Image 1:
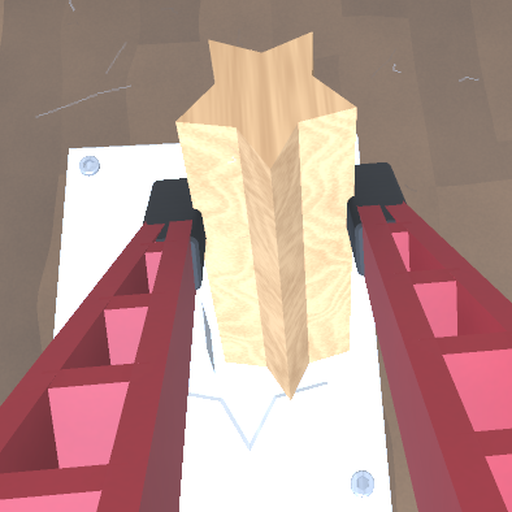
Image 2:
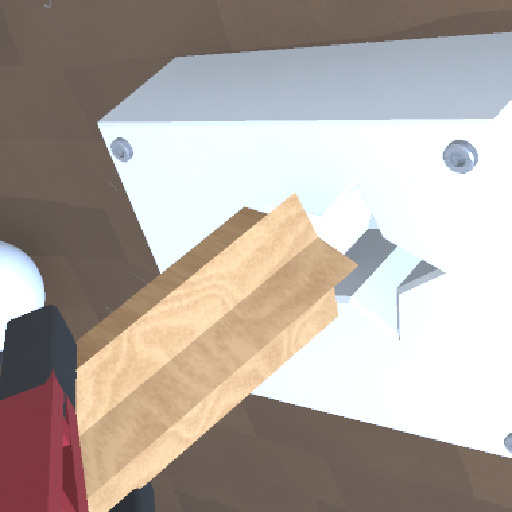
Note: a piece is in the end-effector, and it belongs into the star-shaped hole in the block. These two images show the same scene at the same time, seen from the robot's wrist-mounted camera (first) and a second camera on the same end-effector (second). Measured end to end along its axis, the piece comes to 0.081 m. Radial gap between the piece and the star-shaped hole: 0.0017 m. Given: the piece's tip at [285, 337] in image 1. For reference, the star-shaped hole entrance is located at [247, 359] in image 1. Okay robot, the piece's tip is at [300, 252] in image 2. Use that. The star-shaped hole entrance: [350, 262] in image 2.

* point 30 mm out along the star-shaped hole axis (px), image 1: [238, 317]
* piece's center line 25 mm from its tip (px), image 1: [281, 279]
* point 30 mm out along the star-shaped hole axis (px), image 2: [251, 367]
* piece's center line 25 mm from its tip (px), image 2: [197, 339]
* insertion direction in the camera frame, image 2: [0.66, -0.65, 0.38]
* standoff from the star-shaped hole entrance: 9.3 mm
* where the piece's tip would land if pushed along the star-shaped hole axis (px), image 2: [330, 221]
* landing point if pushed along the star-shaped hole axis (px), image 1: [286, 349]
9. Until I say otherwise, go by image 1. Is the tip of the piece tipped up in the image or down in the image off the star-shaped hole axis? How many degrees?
9° down
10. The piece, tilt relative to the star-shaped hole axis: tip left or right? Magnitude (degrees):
1° right
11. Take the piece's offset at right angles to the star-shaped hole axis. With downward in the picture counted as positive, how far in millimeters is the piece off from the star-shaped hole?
-2.1 mm
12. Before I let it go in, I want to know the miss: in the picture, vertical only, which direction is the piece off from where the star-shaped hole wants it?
Up
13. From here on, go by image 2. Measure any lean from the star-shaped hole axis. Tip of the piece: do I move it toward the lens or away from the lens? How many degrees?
Away from the lens, 7°
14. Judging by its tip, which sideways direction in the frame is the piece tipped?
Right
